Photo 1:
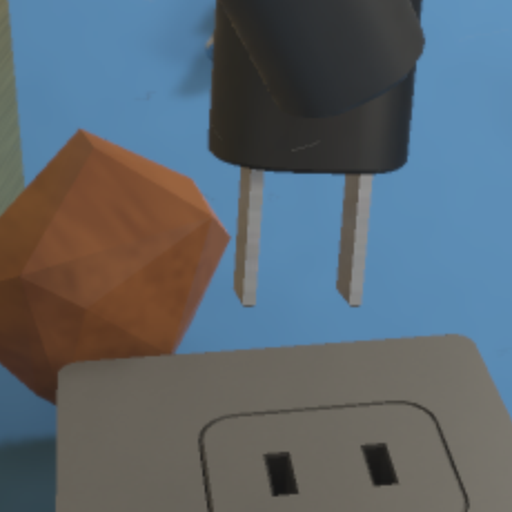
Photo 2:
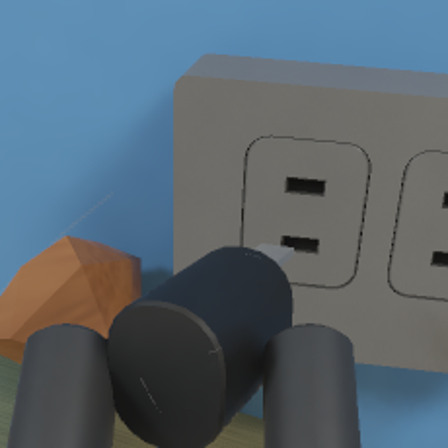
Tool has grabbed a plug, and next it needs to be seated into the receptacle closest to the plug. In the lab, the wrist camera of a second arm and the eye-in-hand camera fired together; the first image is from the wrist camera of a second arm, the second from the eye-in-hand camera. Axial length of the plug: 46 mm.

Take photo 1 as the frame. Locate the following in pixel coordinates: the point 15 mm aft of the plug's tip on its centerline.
[305, 176]
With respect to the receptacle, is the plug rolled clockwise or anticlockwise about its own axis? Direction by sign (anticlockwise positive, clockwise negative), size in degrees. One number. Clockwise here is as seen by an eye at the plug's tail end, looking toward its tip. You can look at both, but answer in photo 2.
3
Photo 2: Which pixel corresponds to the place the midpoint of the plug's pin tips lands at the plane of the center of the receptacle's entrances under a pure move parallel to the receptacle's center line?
[288, 235]
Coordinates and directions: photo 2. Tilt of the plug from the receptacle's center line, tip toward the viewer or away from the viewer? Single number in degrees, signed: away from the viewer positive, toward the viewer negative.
3
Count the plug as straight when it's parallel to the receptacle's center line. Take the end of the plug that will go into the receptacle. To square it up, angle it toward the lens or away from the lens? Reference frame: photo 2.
Toward the lens
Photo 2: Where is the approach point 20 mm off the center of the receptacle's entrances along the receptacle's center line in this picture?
[294, 252]
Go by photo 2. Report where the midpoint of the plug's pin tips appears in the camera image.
[276, 282]
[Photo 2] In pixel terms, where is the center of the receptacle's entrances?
[302, 216]
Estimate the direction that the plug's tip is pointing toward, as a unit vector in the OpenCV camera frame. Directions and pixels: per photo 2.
[0.36, -0.41, 0.84]
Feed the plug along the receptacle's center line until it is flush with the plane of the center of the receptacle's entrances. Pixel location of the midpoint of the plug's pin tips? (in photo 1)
[292, 458]
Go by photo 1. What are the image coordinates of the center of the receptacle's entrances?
[330, 468]
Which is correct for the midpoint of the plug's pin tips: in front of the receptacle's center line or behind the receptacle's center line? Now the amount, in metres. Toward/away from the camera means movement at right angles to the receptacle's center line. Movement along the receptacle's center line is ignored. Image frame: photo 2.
0.005 m behind
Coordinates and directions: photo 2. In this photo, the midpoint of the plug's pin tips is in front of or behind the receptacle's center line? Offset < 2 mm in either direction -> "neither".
Behind
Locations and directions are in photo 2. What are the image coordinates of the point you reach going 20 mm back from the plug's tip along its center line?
[236, 317]
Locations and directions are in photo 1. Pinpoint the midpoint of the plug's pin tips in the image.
[296, 299]
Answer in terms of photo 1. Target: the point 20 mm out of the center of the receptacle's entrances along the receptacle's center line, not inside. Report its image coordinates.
[336, 337]
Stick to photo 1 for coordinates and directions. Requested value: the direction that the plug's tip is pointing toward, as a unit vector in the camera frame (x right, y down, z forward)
[-0.09, 0.97, 0.24]
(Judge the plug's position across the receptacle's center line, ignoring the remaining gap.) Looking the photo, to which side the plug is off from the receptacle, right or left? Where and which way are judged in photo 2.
Left
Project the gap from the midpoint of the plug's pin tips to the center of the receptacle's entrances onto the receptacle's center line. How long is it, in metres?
0.024 m
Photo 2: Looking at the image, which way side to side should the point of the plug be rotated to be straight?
Left
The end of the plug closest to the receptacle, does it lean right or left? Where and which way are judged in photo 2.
It leans right.
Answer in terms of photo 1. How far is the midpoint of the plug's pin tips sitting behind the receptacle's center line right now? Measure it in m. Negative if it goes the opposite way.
0.002
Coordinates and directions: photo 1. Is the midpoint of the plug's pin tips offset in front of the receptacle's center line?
No
